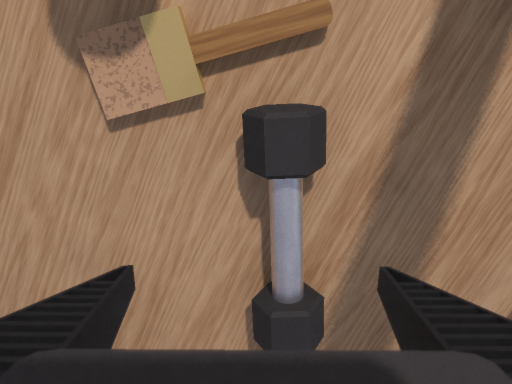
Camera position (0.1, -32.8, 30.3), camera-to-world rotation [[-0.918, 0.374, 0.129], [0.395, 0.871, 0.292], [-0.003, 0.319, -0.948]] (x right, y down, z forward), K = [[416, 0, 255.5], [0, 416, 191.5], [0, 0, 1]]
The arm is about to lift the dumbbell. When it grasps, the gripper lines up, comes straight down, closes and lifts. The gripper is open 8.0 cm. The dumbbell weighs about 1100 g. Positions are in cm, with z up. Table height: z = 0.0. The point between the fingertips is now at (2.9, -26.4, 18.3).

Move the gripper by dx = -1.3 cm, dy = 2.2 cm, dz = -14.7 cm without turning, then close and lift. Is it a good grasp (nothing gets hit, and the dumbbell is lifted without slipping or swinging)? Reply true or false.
false

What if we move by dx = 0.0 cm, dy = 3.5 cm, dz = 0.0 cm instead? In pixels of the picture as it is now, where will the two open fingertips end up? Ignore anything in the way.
(182, 357) and (409, 358)

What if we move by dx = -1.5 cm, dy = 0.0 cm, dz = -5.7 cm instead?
(198, 201) and (374, 202)

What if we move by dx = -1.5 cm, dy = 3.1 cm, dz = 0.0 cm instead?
(216, 335) and (448, 336)

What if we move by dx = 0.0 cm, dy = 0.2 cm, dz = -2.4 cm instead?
(153, 248) and (362, 249)
